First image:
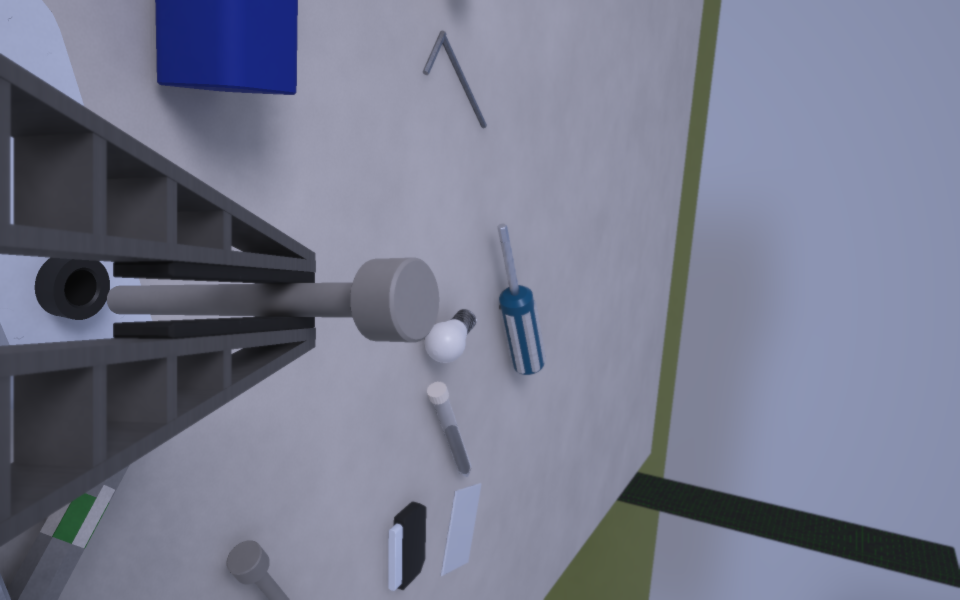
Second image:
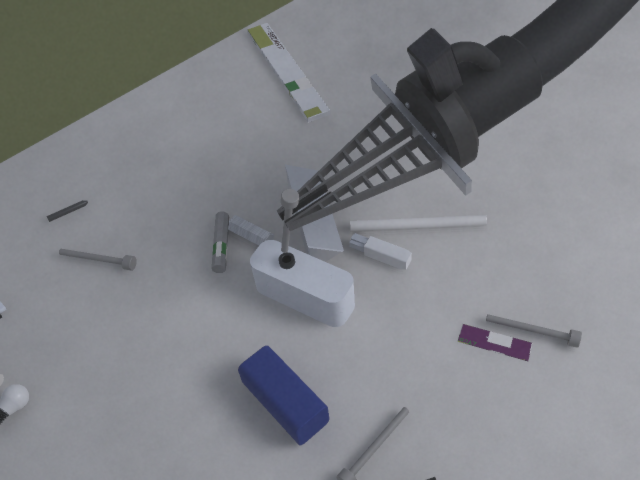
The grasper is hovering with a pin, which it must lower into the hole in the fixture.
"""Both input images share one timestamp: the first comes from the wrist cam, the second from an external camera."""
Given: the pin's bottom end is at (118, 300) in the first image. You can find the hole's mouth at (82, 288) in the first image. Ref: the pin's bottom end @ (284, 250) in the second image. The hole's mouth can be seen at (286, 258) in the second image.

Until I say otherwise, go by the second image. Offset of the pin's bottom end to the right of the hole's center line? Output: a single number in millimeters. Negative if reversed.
-0.4

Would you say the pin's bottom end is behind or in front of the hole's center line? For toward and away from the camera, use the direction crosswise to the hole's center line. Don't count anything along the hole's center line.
behind

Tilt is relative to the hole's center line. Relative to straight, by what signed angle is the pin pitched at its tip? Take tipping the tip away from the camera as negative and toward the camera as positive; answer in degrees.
-5°

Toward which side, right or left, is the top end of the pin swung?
right

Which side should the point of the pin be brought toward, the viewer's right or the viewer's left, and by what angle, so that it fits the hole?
The viewer's right, 9°
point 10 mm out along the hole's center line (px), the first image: (116, 294)
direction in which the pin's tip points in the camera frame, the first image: [-0.86, 0.00, 0.51]
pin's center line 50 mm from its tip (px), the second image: (288, 214)
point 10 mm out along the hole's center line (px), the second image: (285, 251)
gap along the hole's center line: 10.5 mm
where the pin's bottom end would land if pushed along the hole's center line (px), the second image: (285, 257)
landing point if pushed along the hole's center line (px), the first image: (82, 292)

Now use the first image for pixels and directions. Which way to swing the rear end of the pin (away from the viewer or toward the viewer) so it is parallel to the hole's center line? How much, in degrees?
away, 7°

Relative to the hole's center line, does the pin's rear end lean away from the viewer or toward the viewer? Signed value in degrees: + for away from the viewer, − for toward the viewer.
-7
